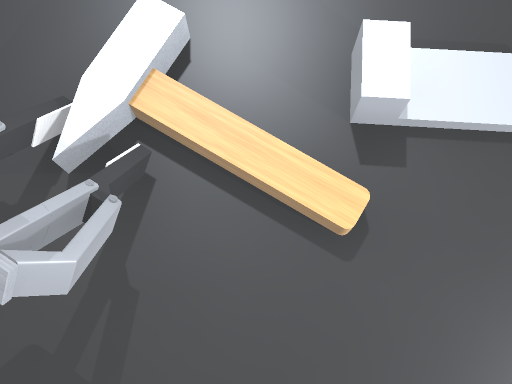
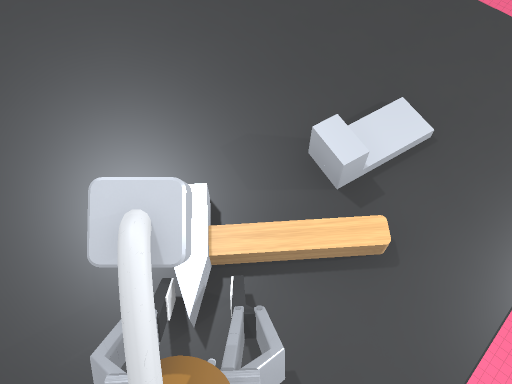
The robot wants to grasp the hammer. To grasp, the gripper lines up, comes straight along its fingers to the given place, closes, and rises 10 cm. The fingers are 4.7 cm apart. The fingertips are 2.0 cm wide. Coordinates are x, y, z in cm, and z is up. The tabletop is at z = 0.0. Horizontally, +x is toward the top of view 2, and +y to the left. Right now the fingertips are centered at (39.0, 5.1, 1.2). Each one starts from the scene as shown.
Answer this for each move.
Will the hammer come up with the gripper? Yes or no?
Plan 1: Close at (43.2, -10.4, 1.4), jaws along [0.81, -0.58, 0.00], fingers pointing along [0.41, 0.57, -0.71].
No
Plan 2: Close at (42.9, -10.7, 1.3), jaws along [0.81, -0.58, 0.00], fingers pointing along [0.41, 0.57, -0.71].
No
